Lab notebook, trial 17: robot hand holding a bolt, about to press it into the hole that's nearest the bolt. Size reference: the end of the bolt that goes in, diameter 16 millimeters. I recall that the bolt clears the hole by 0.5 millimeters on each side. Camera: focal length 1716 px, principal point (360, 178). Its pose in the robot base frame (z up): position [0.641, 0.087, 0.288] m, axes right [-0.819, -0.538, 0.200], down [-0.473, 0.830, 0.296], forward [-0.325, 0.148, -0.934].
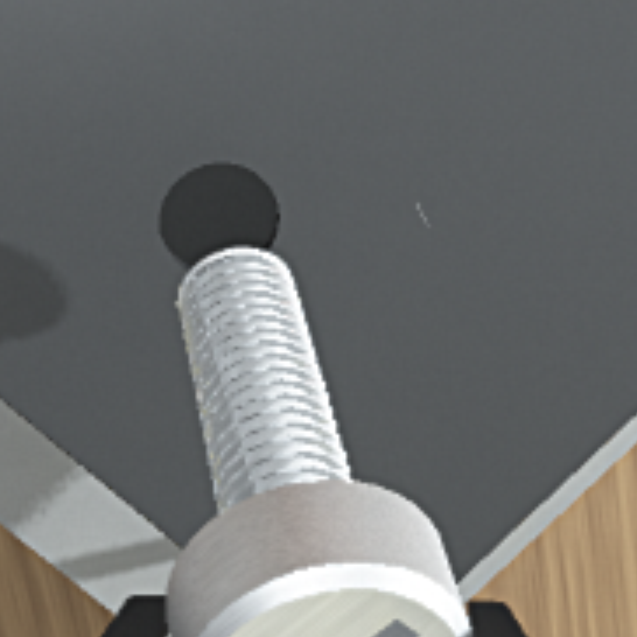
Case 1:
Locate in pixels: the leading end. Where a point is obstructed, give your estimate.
(236, 293)
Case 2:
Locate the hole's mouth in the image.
(219, 220)
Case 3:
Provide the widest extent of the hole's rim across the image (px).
121 px
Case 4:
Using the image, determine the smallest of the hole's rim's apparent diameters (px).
113 px
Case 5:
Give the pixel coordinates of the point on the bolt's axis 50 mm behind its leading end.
(300, 560)
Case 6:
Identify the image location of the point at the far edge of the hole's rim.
(239, 273)
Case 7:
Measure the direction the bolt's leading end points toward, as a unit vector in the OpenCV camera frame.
[-0.20, -0.53, 0.83]
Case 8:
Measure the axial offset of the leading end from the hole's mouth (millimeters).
14.9 mm
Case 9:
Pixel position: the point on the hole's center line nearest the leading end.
(233, 256)
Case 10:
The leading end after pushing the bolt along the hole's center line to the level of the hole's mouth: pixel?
(222, 255)
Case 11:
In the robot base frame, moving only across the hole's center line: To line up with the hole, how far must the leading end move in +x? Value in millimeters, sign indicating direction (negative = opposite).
3.0
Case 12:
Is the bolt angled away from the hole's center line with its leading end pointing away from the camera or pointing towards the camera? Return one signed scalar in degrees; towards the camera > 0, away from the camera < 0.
14.1
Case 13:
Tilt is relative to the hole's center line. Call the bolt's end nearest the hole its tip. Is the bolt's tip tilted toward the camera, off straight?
Yes.
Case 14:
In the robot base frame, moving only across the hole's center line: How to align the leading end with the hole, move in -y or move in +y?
-y
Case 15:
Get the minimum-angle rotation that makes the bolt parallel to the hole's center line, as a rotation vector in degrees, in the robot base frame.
[12, 8, 0]
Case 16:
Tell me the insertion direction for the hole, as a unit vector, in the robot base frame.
[0.00, 0.00, -1.00]
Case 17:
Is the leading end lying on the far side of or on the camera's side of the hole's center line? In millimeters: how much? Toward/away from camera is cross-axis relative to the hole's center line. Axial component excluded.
Far side, 5.0 mm
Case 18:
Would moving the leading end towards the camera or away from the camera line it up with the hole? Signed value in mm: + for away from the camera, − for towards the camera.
-5.0
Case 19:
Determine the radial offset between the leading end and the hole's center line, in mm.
5.2 mm
